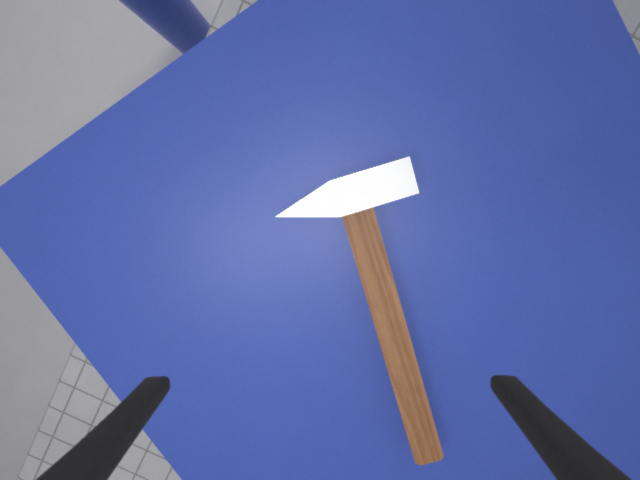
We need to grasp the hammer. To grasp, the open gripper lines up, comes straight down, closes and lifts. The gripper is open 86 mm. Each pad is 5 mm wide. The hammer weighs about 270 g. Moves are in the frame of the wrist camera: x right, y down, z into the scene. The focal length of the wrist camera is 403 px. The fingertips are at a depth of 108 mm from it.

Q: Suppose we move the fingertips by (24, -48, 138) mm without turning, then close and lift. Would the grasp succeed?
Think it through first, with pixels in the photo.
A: Open fingertips: (293, 225) and (434, 224)
Their height above the table: 10 mm
Way in: clear.
The fingers overlap it by 6 mm from their tips.
Width at the pads: 20 mm
Once gripped, the pads press on it about 15° from head-on.
Weight: about 270 g
Center of mass: (361, 210), 9 mm horizontally from the middle of where it's gripped
The pads can hold that.
Answer: Yes

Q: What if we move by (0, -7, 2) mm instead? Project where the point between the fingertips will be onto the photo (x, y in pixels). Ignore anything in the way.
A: (328, 354)

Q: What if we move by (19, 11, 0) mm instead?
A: (399, 424)
